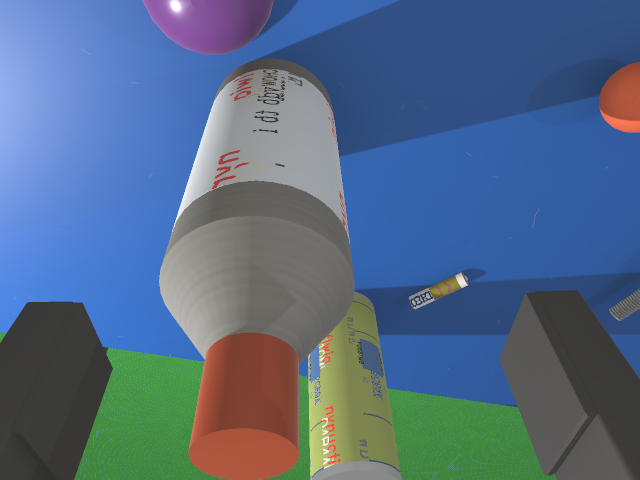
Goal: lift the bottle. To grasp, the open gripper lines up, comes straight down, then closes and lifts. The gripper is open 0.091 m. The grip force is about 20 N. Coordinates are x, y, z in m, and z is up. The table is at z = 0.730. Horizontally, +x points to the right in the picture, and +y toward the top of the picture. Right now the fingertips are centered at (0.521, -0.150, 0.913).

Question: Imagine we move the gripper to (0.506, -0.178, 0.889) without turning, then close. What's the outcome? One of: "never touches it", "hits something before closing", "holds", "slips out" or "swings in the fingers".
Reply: holds

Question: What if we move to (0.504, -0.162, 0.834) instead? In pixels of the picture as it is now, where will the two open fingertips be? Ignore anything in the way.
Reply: (130, 184) and (381, 180)

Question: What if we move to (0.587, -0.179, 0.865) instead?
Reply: (366, 273) and (631, 267)

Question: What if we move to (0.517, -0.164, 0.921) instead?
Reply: (87, 404) and (489, 393)
